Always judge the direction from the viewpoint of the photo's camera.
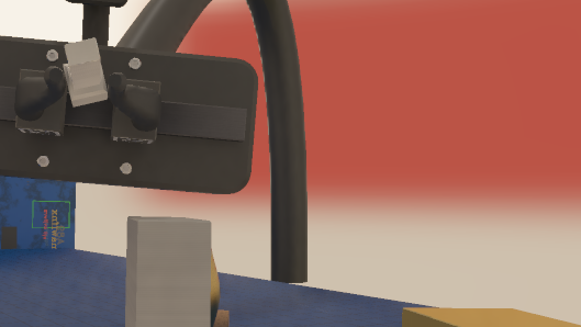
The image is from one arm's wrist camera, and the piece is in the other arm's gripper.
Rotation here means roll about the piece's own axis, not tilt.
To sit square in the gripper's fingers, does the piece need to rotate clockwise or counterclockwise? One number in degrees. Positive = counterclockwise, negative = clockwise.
-18
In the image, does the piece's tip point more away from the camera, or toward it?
Toward
